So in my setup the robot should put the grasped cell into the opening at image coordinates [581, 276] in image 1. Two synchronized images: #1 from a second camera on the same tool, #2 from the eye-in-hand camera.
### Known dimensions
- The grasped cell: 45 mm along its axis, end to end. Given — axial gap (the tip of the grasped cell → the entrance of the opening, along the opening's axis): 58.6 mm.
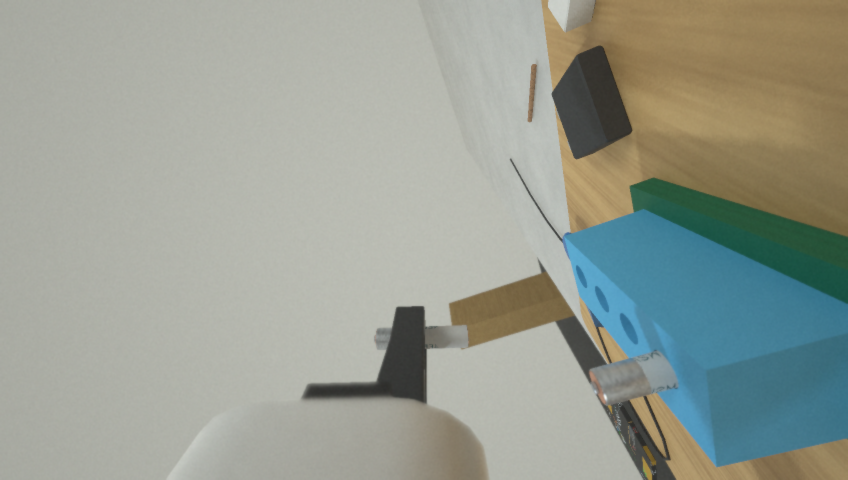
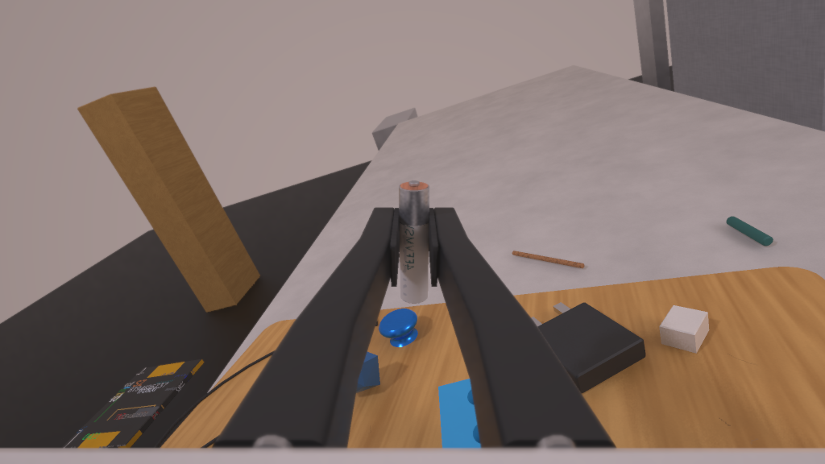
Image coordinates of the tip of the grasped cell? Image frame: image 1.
[467, 336]
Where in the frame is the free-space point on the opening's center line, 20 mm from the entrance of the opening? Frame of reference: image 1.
[538, 290]
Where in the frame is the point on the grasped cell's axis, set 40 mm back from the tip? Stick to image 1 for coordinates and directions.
[385, 338]
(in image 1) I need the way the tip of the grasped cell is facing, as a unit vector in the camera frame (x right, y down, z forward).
[1.00, -0.04, -0.03]
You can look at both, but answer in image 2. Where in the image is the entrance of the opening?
[479, 395]
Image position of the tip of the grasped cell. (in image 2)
[414, 296]
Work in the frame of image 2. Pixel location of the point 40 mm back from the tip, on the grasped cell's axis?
[414, 196]
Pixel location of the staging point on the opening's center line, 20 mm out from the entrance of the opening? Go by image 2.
[467, 360]
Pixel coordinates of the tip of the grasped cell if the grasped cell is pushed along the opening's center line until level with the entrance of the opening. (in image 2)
[457, 406]
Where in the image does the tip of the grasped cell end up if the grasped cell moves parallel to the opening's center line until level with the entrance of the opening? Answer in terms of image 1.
[589, 298]
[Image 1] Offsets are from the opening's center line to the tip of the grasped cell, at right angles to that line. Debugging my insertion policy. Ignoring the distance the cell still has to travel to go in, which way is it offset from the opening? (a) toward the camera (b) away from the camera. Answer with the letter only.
b
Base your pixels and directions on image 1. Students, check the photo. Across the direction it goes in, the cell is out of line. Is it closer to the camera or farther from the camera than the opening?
Farther
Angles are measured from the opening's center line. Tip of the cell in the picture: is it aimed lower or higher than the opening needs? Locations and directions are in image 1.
lower
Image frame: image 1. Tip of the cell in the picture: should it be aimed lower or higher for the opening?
higher
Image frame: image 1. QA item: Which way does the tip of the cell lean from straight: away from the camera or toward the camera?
The tip leans 11° away from the camera.
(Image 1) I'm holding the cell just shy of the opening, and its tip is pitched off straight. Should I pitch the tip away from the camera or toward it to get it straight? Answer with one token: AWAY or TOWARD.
TOWARD
